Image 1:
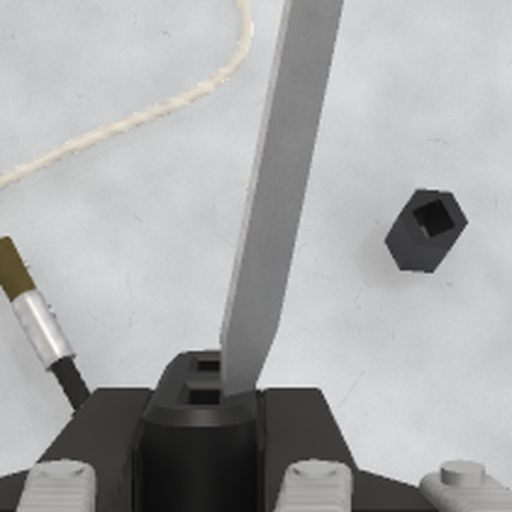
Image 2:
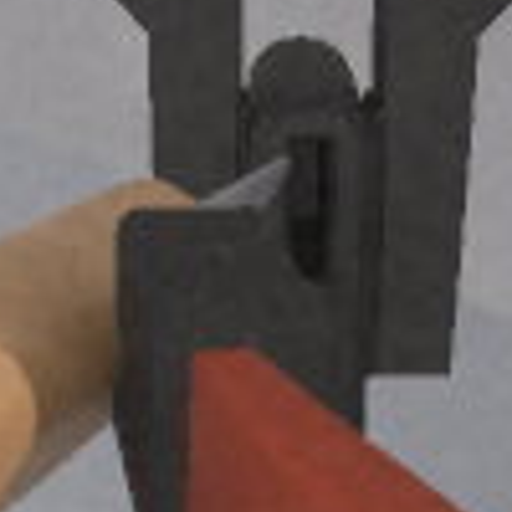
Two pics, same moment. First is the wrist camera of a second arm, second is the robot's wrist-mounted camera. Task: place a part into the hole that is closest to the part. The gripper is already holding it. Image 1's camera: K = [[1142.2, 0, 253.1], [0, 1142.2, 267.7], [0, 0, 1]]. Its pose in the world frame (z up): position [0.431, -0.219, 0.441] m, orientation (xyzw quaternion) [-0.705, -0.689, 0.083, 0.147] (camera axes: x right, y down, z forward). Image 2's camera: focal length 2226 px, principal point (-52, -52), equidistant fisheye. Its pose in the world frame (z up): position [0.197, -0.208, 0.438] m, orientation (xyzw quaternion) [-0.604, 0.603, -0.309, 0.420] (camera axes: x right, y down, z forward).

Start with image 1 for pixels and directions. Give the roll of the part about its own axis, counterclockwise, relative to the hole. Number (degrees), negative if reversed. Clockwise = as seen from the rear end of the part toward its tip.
-32
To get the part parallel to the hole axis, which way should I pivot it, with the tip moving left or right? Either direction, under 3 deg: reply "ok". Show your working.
Tip at (237, 392)
30 mm back along its center line: (284, 158)
If it were straight, that would be at (237, 153)
The difference has a component of 45.6 px right
At about 8.1 px/mm, that's 45.6 / 8.1 = 5.6 mm
Its rear end leans asin(5.6 / 30) = 11° that way, so its tip points left
So: right
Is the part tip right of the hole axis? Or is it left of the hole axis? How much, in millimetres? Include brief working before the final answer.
Tip at (237, 392), hole at (203, 392)
Gap along the axis ≈ 0.3 mm
Pushed straight in, it lands at (237, 395)
Its miss has a component of 34.6 px right
Scale that way ≈ 7.87 px/mm
Offset = 34.6 / 7.87 = 4.4 mm
So: right, 4.4 mm
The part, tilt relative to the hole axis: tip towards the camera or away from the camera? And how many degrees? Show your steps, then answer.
If it were straight, the part would be seen about 80° from end-on
It's seen about 75° from end-on
Its rear end leans 80 - 75 = 5° towards the camera, so its tip points away from the camera
So: away, 5 deg
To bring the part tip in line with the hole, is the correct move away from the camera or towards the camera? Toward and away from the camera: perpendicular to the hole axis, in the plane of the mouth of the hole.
away
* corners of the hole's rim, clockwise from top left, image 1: (190, 382), (221, 382), (217, 403), (183, 403)
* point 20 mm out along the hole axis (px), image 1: (202, 236)
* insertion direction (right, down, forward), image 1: [0.00, 1.00, 0.07]
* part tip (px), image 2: (269, 196)
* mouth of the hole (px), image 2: (309, 213)
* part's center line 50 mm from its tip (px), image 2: (170, 260)
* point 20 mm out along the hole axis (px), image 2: (315, 254)
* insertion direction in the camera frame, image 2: [0.13, -0.09, 0.99]
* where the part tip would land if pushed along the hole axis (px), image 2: (269, 195)
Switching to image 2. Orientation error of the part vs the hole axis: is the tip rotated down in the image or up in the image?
down
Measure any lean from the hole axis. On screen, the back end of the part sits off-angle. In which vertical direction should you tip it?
Down
